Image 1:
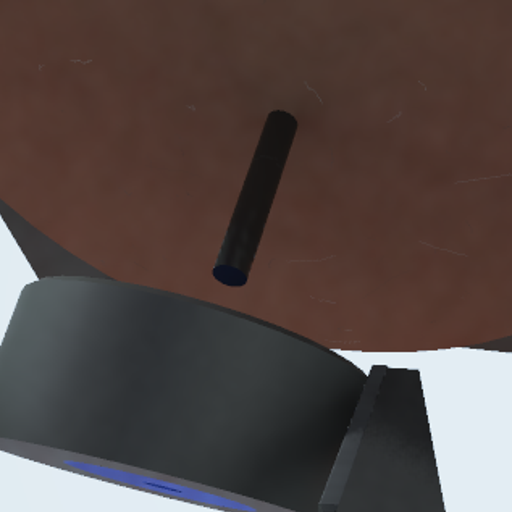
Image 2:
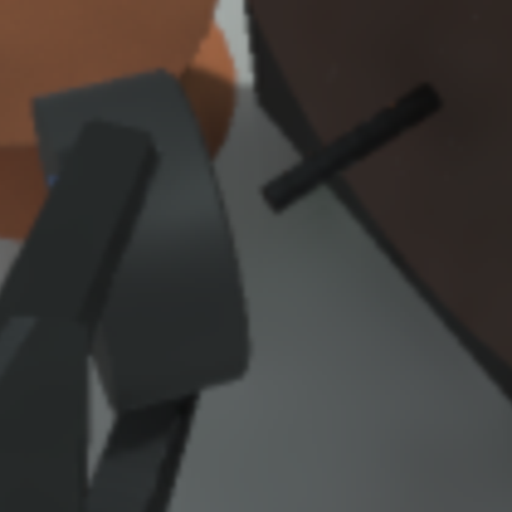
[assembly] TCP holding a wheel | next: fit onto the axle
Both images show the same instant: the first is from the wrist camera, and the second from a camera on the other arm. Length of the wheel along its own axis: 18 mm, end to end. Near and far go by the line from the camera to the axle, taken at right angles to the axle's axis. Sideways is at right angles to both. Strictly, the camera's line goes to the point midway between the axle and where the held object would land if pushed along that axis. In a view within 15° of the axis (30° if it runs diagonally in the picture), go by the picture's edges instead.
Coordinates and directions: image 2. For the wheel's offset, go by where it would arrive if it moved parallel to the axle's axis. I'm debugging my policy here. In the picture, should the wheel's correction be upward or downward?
Downward

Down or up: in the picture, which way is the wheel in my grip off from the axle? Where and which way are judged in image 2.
up

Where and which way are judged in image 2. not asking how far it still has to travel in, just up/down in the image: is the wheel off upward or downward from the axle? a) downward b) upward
b

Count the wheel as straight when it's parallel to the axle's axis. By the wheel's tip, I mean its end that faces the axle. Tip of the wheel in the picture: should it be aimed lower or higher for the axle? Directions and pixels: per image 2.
higher

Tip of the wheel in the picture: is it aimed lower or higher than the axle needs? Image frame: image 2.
lower

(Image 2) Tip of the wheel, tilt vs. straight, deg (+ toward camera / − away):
3°
